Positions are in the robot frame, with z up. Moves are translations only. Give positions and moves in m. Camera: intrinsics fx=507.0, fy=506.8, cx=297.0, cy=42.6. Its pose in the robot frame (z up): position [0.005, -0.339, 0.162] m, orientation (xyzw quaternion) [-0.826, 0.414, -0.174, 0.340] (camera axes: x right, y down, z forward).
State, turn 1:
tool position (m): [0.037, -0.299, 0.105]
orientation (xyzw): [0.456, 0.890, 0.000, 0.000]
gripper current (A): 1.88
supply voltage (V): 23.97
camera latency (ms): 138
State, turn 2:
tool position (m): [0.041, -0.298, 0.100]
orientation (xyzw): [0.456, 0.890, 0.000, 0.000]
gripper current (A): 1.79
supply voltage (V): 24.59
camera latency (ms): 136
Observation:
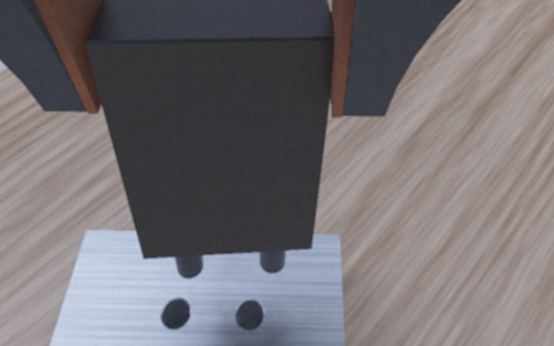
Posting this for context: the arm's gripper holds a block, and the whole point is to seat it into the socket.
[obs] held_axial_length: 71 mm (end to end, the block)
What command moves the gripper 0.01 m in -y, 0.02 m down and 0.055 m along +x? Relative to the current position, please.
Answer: [0.055, -0.010, -0.020]
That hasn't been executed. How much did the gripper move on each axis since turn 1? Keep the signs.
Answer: [0.004, 0.001, -0.005]
